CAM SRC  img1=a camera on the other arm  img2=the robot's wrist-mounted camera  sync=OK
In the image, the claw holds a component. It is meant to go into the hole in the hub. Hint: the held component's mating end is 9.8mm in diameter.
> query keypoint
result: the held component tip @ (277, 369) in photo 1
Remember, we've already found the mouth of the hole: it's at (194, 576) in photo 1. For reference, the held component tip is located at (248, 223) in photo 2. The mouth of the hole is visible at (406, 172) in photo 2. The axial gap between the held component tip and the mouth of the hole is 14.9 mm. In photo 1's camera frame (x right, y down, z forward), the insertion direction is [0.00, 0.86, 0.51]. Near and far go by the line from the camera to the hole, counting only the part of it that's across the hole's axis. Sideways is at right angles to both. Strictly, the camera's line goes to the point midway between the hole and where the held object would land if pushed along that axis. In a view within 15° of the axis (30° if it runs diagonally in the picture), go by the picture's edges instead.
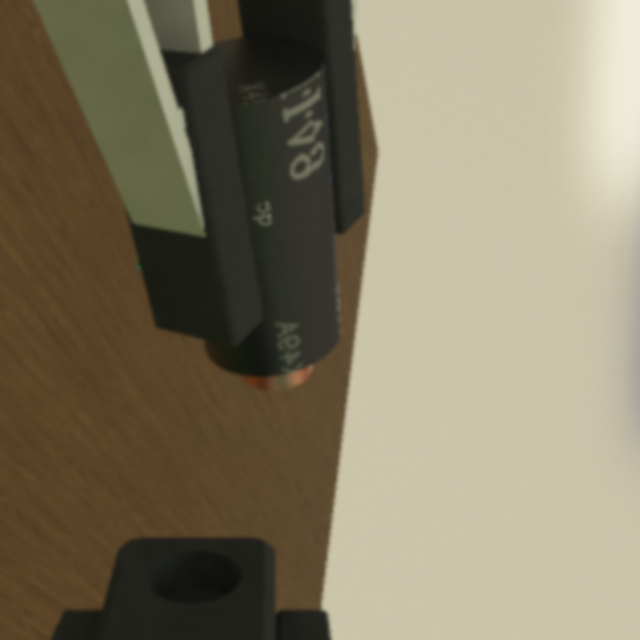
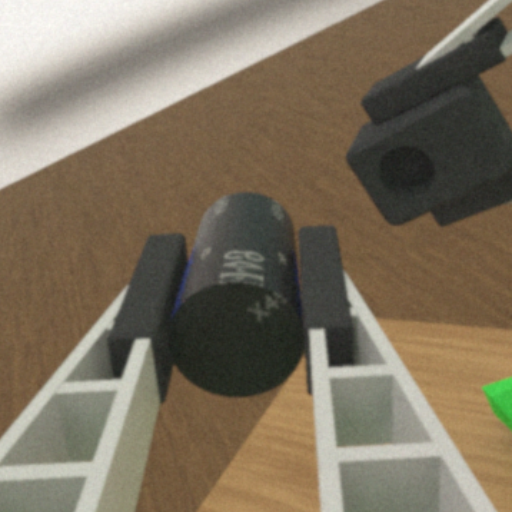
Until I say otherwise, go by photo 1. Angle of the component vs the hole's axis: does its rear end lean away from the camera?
no

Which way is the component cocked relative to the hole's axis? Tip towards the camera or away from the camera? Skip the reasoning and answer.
away

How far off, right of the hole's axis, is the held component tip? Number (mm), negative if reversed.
10.9

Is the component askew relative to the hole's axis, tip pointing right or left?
right

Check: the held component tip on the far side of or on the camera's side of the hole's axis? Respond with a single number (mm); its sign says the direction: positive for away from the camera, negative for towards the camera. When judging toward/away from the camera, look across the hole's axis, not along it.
27.3

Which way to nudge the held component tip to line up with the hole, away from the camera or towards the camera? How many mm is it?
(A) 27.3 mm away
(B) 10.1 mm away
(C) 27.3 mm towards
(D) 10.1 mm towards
C
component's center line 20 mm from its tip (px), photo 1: (256, 233)
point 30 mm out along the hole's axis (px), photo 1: (182, 327)
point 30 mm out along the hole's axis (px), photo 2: (383, 244)
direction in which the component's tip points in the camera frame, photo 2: [-0.02, -0.36, 0.93]
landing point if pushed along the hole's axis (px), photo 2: (270, 192)
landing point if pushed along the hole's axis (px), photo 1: (277, 468)

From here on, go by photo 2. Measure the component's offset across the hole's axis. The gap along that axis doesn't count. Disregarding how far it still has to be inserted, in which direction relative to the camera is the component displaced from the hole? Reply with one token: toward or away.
away

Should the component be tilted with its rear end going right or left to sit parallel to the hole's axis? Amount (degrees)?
14° left

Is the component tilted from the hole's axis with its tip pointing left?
yes

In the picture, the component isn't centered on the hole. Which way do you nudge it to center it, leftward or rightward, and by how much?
Rightward, 22.7 mm

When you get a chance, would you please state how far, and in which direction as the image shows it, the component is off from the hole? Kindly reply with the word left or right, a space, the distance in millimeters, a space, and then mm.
left 22.7 mm
